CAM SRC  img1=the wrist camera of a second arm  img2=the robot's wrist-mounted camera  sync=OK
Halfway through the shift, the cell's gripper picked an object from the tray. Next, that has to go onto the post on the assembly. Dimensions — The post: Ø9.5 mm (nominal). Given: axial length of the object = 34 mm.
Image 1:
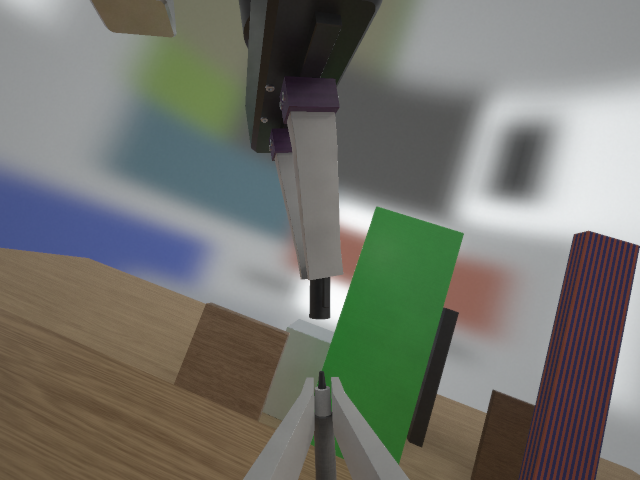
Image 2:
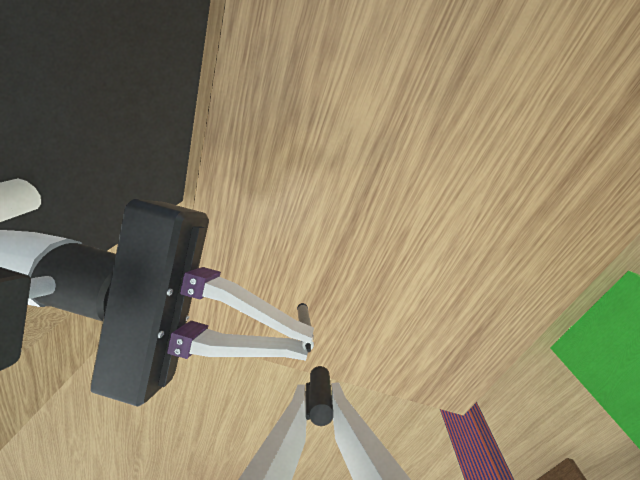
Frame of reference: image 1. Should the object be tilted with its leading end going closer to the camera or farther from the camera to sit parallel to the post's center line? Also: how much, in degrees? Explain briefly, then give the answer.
If it were straight, the object would be seen about 86° from end-on
It's seen about 82° from end-on
Its rear end leans 86 - 82 = 4° closer to the camera, so its leading end points farther from the camera
Answer: Closer, 4°

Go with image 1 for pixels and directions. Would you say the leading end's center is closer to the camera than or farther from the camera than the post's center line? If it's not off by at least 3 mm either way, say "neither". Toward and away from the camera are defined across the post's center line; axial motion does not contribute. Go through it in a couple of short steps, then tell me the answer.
Image 1: leading end at (319, 317), post at (321, 371)
Image 2: leading end at (319, 374), post at (308, 350)
Let g be the gap along the axis, d the offset away from image 1's camera, and s the offset to the right in image 1
s ≈ 0.3 mm
In image 1 it looks 29.5 mm out along the axis: 0.97 g + 0.24 d = 29.5
In image 2 it looks 4.5 mm across the axis (right is positive): 0.93 d - 0.37 s = 4.5
Solving: g = 29.2 mm, d = 5.0 mm
Answer: Farther
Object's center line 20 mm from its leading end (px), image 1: (320, 284)
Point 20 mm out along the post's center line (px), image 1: (319, 334)
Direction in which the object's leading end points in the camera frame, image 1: [-0.01, 0.99, -0.13]
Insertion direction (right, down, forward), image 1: [0.05, 0.98, -0.20]
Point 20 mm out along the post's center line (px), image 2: (311, 365)
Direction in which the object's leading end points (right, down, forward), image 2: [-0.03, -0.14, 0.99]
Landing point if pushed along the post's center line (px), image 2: (315, 352)
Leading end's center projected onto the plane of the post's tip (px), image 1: (322, 369)
